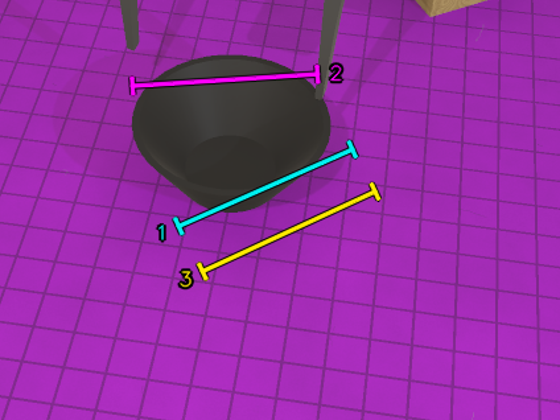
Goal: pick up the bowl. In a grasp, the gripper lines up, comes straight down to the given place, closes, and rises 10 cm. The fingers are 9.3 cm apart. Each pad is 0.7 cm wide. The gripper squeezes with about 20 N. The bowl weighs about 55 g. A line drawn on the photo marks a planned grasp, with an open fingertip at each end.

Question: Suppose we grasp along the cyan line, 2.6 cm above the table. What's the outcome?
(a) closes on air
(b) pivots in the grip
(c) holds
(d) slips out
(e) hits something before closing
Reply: d
